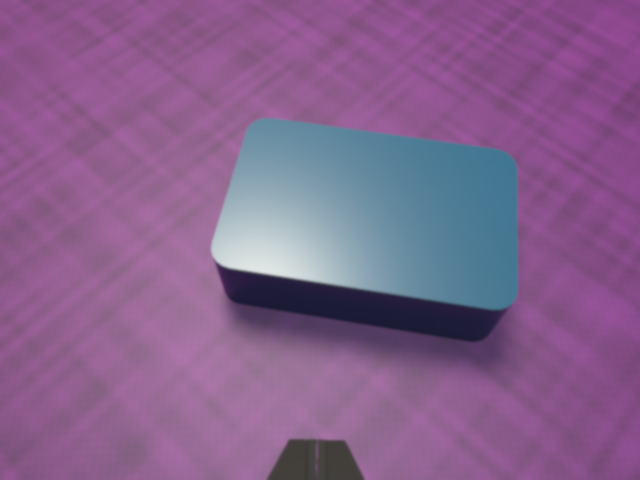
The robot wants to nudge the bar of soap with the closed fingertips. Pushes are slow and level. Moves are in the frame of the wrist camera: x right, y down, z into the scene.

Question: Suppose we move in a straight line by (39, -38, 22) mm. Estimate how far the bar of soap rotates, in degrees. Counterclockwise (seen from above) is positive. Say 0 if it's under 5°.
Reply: 20

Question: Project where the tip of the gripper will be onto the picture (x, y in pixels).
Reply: (459, 281)
